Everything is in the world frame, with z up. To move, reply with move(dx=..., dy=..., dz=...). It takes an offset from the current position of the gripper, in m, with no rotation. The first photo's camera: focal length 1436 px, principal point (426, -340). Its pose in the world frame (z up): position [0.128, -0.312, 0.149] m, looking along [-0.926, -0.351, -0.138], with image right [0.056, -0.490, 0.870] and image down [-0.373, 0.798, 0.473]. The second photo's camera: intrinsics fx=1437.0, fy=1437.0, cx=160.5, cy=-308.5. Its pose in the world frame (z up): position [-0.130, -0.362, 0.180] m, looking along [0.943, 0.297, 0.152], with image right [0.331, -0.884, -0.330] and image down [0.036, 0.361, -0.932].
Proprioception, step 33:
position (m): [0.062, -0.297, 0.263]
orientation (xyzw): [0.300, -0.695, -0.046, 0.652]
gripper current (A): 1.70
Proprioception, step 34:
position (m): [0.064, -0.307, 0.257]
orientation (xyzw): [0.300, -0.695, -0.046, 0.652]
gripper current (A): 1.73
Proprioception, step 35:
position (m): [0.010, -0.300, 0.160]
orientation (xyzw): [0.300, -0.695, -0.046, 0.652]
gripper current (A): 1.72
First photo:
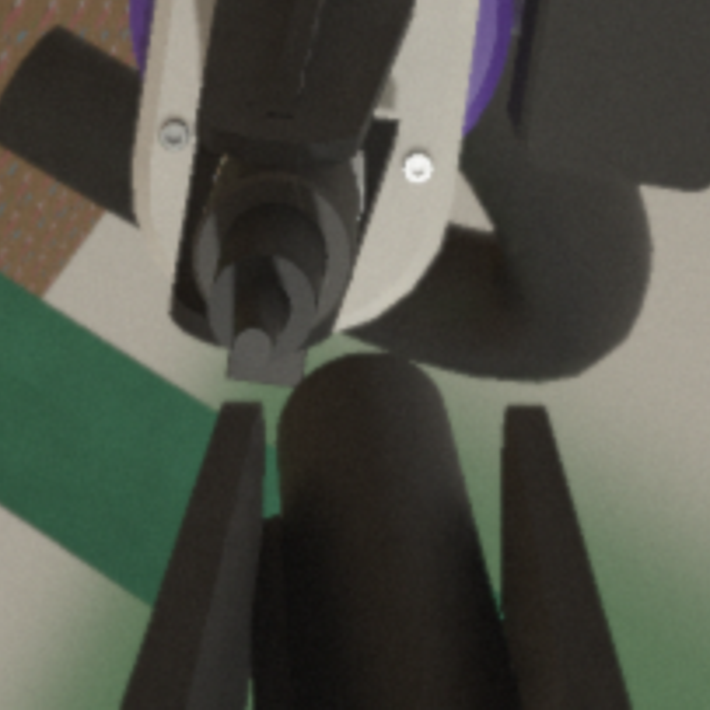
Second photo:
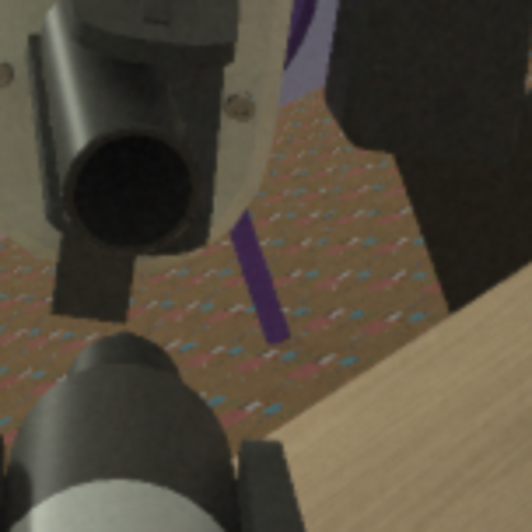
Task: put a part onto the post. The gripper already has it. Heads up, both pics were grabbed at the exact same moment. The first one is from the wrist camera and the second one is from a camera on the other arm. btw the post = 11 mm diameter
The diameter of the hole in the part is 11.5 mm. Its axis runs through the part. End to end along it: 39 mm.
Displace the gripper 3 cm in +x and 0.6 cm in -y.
move(dx=0.030, dy=-0.006, dz=0.000)

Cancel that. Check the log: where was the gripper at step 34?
[0.064, -0.307, 0.257]

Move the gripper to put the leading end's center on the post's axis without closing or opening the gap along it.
move(dx=0.000, dy=0.004, dz=-0.009)
